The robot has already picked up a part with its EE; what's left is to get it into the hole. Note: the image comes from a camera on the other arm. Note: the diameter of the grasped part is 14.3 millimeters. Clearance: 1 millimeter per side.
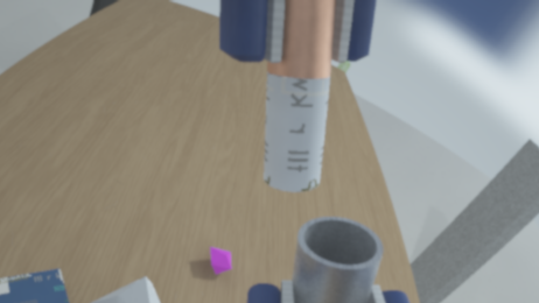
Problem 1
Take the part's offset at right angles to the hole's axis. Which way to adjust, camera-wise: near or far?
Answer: Near.

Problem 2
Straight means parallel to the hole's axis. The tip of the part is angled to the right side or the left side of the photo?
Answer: It is angled to the right side.

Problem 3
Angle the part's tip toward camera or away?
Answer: away

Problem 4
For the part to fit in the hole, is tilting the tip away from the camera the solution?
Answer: Yes

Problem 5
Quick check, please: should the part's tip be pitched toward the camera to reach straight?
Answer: No

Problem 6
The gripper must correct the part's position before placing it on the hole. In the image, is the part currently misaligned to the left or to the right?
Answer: To the left

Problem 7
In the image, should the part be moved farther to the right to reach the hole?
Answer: Yes

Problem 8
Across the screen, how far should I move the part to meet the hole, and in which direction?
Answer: 14 mm to the right
